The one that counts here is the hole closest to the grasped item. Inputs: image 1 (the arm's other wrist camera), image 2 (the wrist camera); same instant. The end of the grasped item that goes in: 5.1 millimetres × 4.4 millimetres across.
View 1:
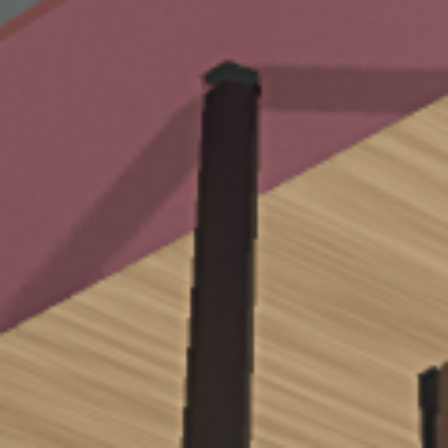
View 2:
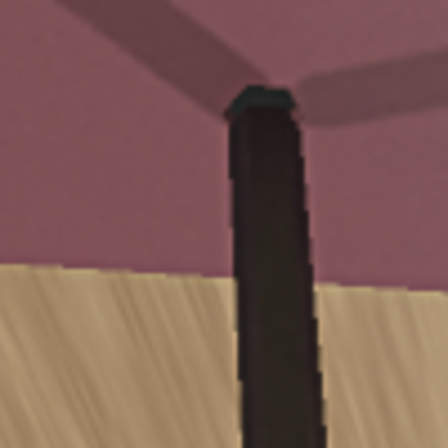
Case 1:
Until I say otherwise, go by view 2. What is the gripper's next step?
Turn the grasped item 4.7 degrees clockwise, as seen from its rear end. Then slide it straight in.
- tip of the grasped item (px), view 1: (232, 99)
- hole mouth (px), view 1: (231, 86)
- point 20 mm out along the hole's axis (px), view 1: (223, 248)
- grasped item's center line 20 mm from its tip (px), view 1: (224, 264)
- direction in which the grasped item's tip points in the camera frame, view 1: [0.00, -0.70, 0.72]
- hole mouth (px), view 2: (263, 115)
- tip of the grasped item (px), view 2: (264, 127)
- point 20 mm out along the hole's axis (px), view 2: (275, 308)
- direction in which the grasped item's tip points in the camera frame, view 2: [0.00, -0.70, 0.72]
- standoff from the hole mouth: 1.6 mm
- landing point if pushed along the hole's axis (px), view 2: (263, 113)
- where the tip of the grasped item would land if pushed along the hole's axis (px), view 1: (232, 87)
